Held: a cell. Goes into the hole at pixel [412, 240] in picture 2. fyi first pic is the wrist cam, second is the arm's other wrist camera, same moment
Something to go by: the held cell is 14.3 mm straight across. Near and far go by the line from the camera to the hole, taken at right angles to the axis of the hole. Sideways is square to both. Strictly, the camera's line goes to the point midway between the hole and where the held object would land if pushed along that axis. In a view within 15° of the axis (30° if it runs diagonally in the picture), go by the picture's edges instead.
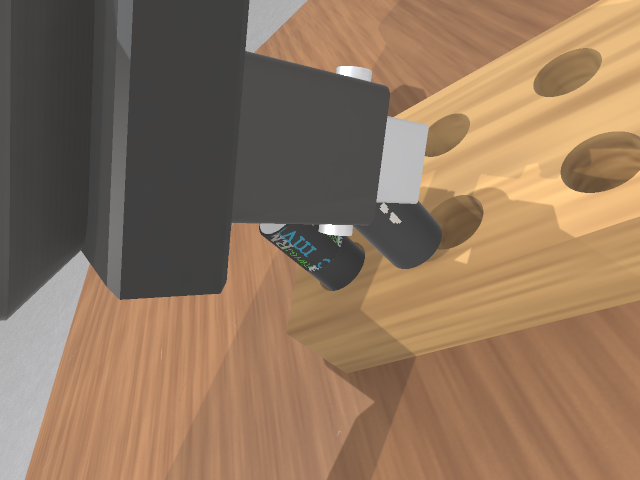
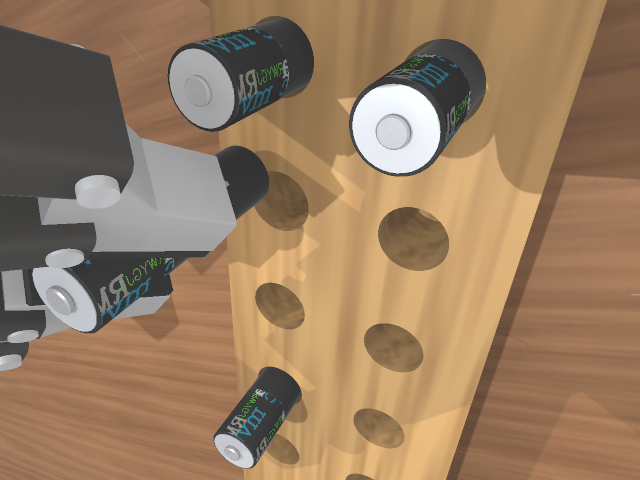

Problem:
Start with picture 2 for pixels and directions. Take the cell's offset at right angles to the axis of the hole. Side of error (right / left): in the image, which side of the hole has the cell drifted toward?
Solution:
Left
